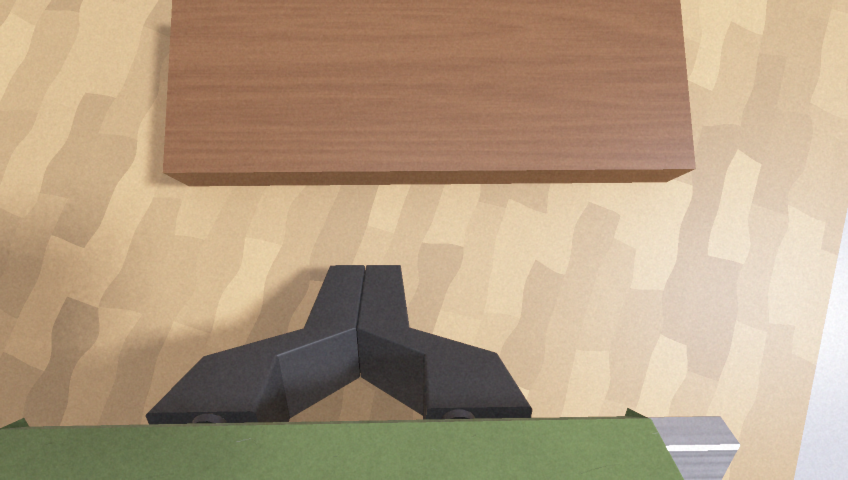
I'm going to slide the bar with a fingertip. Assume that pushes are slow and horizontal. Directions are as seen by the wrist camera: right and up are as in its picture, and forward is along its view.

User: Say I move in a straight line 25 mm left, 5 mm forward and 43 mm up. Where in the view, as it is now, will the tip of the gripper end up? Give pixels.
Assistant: (271, 116)

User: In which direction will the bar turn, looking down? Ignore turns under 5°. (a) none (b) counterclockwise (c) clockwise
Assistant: c

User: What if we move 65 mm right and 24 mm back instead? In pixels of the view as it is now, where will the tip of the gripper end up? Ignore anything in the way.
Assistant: (689, 301)

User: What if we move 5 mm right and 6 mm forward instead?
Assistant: (389, 286)

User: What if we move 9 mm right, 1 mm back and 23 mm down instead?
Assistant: (403, 384)
